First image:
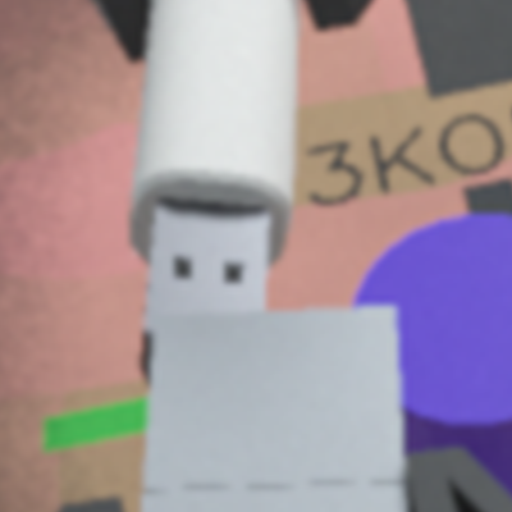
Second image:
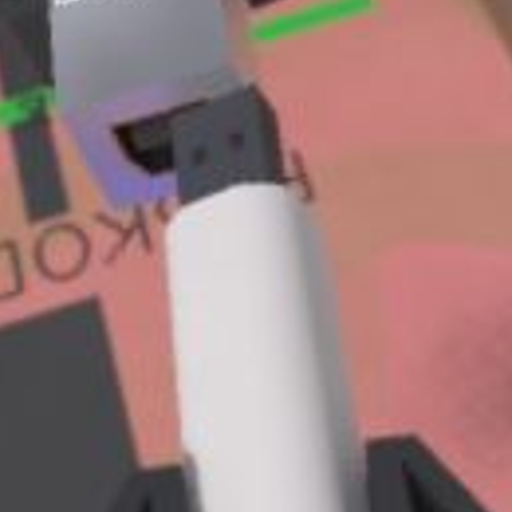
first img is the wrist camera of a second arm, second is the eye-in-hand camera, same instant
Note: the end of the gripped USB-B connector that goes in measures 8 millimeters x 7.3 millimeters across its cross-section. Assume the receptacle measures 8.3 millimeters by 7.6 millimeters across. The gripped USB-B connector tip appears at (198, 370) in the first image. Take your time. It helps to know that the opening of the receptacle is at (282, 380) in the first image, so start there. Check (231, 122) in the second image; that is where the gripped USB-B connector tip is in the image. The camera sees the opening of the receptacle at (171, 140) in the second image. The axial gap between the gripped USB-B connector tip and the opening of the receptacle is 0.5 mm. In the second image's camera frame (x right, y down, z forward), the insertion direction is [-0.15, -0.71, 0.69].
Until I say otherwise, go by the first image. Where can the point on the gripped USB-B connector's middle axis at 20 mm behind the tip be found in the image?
(214, 148)
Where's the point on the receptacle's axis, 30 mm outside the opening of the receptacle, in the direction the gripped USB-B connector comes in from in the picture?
(283, 69)
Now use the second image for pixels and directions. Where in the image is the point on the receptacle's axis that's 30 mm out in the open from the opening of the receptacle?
(212, 445)
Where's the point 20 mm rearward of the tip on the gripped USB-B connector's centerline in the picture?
(255, 312)
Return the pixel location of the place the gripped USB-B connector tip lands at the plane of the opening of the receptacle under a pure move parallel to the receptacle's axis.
(230, 118)
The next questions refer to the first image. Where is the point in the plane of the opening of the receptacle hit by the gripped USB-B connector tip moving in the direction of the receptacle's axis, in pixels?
(197, 377)
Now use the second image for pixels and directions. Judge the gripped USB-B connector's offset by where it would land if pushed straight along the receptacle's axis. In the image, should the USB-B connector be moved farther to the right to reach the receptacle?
No
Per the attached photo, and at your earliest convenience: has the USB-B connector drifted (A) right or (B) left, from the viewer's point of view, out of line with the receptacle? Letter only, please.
A
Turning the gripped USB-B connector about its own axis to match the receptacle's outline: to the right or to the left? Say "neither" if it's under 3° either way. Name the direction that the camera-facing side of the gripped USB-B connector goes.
right
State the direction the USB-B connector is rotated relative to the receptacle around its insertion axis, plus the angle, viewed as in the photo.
counterclockwise, 11°
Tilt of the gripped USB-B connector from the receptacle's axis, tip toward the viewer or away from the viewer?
away
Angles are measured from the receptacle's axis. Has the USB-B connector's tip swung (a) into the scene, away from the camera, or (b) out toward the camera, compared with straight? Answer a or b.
a
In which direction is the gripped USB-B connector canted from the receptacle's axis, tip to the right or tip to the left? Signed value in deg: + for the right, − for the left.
2
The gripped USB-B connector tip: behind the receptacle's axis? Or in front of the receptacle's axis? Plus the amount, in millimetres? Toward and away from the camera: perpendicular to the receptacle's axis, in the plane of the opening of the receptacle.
in front, 1.8 mm
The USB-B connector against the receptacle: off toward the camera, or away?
toward the camera
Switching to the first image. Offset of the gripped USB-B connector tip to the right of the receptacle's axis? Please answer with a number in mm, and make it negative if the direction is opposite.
-5.7
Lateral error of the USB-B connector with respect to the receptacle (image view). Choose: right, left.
Left
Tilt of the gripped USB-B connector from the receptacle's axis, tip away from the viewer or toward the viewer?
away
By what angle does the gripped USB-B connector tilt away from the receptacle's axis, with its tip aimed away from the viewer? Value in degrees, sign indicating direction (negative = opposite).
2
